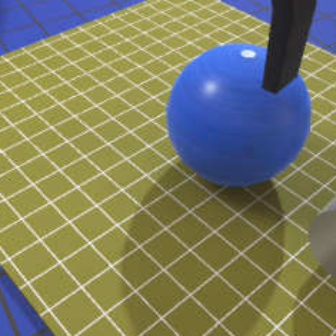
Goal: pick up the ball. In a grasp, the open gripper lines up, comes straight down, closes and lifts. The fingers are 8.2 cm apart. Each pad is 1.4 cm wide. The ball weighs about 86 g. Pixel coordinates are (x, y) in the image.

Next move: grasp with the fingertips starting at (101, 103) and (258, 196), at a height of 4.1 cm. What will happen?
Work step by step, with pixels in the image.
Way in: clear.
Between the pads: nothing. They close 0.6 cm to the side of it.
Answer: The fingers miss it, and close on air.
